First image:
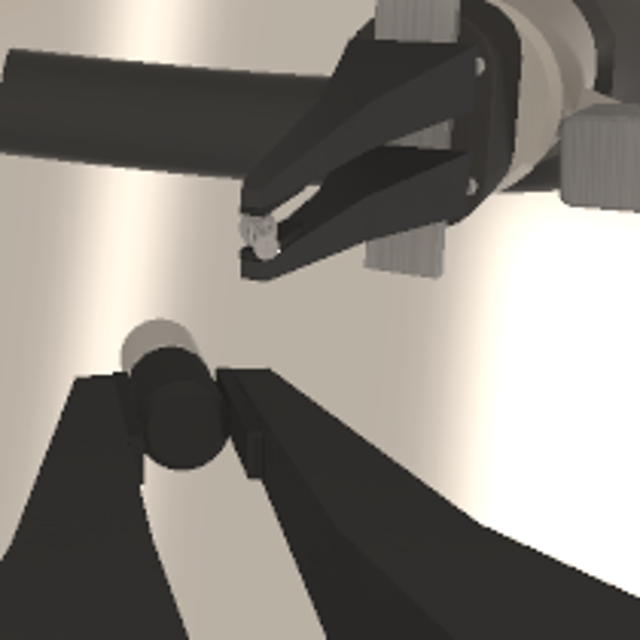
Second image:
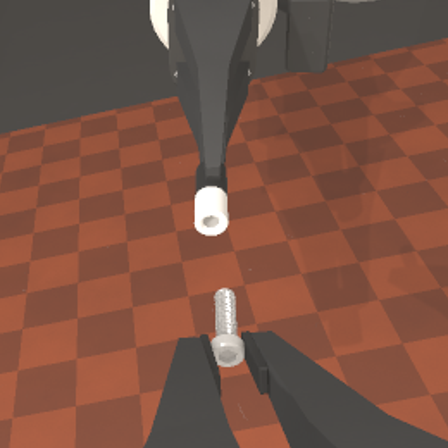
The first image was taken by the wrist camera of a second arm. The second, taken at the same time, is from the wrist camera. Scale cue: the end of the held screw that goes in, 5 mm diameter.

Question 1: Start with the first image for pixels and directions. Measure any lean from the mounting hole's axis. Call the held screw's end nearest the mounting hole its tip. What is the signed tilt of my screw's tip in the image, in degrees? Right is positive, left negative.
-5.6°
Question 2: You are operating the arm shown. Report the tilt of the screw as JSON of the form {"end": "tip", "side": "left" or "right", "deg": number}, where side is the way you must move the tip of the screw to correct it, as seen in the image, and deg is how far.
{"end": "tip", "side": "right", "deg": 5.6}
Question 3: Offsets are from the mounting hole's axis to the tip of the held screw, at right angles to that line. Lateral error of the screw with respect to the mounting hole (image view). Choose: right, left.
Right
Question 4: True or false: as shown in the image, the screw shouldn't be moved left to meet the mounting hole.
False
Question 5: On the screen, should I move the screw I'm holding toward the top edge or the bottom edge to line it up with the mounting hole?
bottom
